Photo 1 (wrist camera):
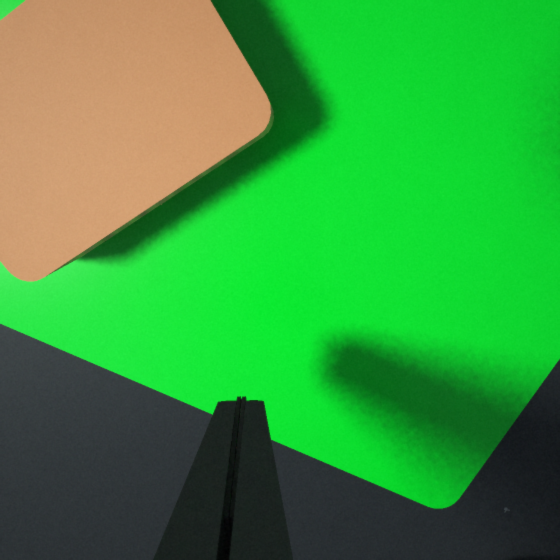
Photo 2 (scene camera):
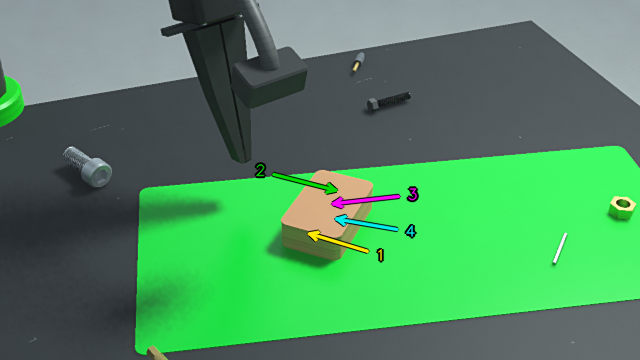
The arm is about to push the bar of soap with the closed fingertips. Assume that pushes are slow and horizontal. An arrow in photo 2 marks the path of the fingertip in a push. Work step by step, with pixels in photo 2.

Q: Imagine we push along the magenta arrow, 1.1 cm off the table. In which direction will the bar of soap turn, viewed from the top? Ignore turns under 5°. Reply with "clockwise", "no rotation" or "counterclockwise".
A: Center of mass: [328, 213]
Path: [398, 196] to [333, 203]
Looking along the push, its line passes 1.4 cm right of the center of mass.
Pushing on the right turns it counterclockwise.
Answer: counterclockwise
